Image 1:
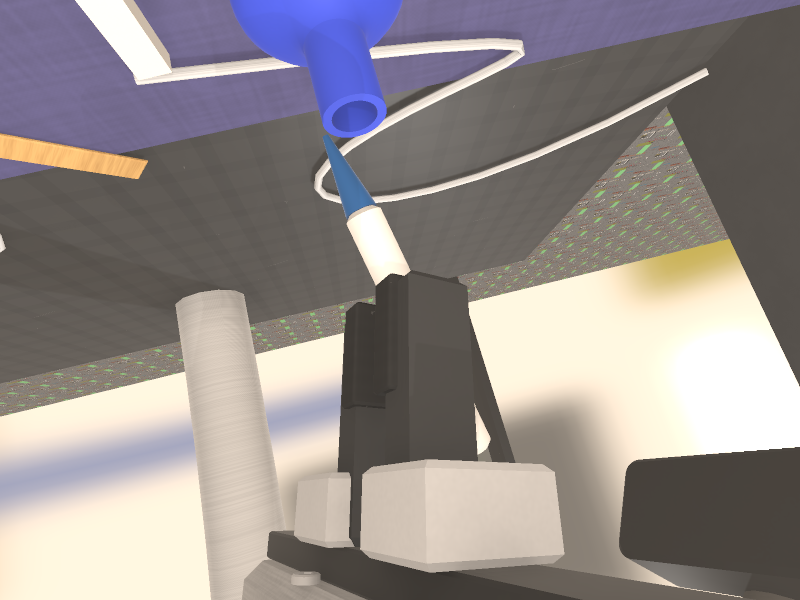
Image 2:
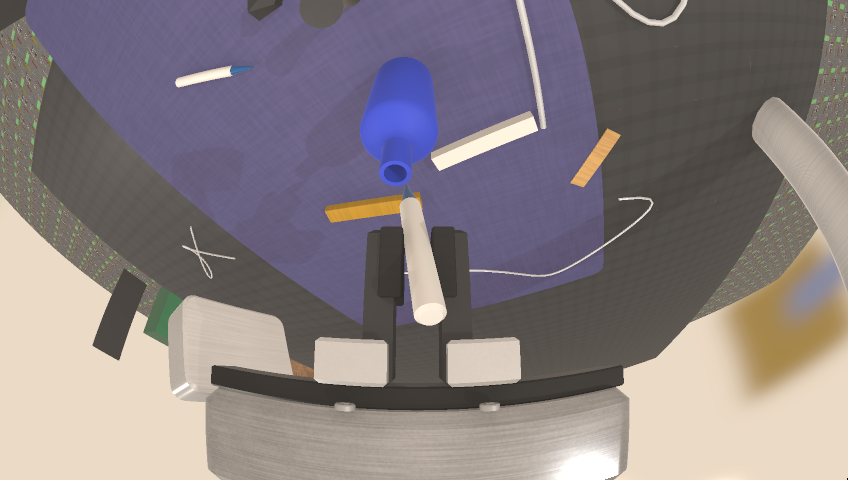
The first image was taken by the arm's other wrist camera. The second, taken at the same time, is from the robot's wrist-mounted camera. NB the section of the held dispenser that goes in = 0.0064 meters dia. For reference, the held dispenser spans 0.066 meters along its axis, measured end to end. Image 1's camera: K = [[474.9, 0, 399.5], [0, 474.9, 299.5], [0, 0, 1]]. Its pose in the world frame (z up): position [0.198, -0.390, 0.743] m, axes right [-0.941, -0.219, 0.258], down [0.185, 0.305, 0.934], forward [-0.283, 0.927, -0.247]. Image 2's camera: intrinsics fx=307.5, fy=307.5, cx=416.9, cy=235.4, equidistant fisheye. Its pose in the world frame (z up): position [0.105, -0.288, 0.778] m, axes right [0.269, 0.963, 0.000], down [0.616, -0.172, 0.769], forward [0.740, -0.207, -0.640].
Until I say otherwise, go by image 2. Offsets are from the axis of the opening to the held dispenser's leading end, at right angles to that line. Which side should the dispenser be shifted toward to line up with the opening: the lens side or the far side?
the lens side
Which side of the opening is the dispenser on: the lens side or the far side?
the far side
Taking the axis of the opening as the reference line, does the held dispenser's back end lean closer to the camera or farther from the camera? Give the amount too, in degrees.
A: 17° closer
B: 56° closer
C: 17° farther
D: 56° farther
A
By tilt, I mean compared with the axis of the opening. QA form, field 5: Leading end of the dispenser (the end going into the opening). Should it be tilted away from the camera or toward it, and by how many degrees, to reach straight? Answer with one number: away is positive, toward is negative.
-17°
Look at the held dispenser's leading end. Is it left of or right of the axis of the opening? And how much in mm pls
4.5 mm right
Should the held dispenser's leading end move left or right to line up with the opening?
Left
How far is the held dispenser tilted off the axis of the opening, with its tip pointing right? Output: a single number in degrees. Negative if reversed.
-5
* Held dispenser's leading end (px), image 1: (325,136)
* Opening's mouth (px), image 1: (354,117)
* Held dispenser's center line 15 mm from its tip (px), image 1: (359,207)
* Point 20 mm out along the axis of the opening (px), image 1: (381,211)
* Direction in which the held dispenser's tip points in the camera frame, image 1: [-0.43, -0.90, 0.00]
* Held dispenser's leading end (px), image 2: (406,186)
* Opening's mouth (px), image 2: (395,173)
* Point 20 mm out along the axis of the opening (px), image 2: (392,211)
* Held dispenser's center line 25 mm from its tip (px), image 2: (412,219)
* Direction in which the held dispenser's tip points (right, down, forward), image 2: [-0.11, -0.56, 0.82]
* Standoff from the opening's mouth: 1.7 mm
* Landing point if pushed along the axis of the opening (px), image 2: (406,183)
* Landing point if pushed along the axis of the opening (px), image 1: (323,128)
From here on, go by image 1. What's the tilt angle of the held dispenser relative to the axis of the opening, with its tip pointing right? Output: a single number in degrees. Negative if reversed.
-10
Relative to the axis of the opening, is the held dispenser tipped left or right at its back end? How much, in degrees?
10° right
